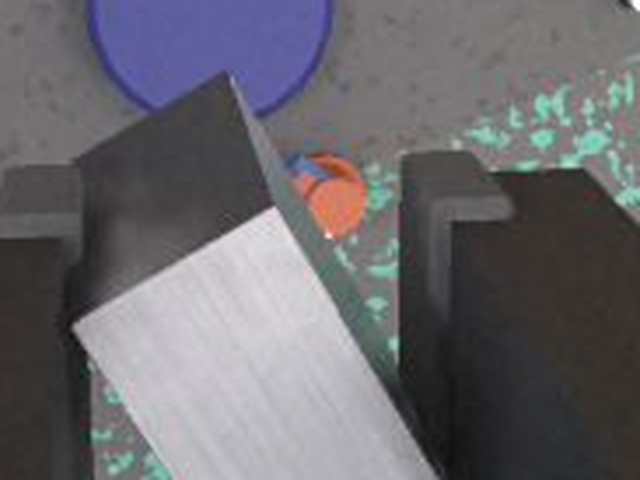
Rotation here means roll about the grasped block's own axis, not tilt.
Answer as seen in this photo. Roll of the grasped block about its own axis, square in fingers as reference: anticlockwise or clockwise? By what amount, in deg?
29 deg anticlockwise
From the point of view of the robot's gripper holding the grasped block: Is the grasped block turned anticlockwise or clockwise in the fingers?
anticlockwise
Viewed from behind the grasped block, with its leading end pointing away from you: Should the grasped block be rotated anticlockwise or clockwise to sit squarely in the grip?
clockwise
